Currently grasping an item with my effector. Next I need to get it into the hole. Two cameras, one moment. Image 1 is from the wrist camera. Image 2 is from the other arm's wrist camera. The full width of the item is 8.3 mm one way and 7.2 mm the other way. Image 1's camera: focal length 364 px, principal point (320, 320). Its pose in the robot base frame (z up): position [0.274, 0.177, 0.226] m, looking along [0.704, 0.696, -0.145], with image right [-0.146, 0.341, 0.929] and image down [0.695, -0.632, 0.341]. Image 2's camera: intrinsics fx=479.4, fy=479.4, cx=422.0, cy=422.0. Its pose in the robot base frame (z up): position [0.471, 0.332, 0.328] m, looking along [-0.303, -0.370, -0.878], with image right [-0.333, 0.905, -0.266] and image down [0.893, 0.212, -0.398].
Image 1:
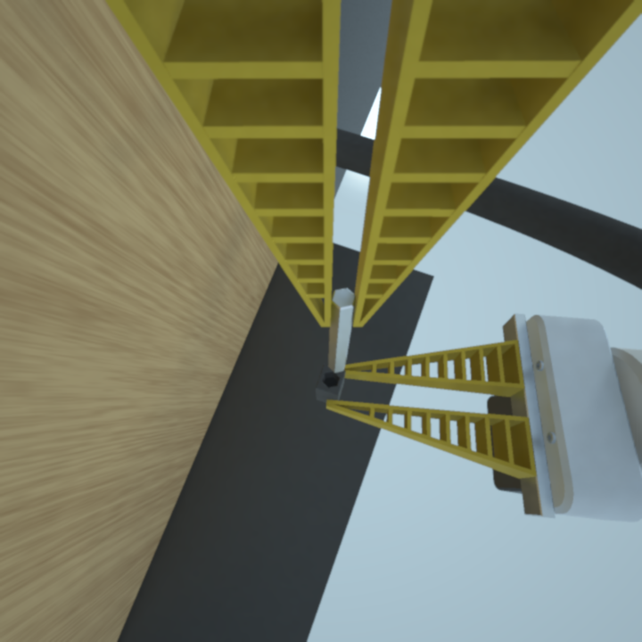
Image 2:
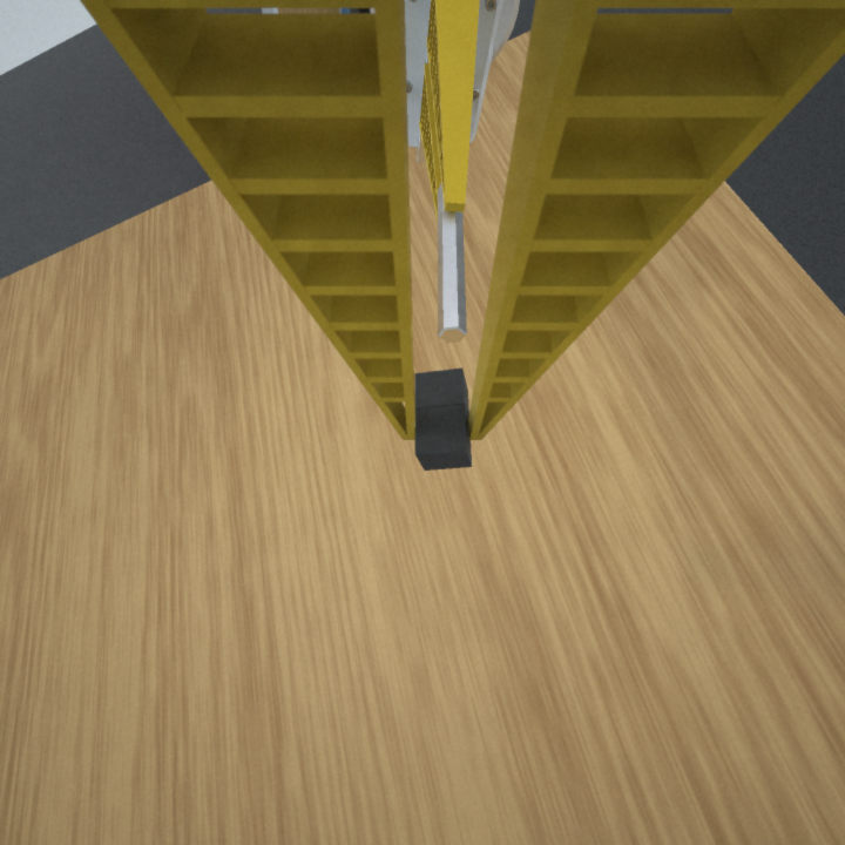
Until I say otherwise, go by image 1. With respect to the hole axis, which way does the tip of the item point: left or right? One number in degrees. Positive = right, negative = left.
0
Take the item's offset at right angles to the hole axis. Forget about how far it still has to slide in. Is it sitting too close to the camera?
No
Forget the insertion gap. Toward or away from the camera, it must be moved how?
Toward the camera
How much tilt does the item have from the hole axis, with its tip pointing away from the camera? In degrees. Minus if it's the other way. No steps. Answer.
-1
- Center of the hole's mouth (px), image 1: (330, 379)
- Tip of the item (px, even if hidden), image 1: (337, 364)
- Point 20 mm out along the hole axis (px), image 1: (331, 366)
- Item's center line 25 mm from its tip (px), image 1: (339, 343)
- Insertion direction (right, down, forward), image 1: [0.01, 0.43, 0.90]
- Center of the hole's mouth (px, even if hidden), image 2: (442, 380)
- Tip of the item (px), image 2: (452, 336)
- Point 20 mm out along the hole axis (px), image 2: (440, 322)
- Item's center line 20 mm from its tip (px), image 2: (451, 282)
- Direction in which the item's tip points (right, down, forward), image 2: [-0.01, 0.90, -0.44]
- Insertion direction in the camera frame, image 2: [0.00, 0.90, -0.44]
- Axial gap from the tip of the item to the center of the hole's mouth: 13 mm
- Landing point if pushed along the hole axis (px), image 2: (453, 376)
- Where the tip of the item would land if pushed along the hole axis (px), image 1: (336, 373)
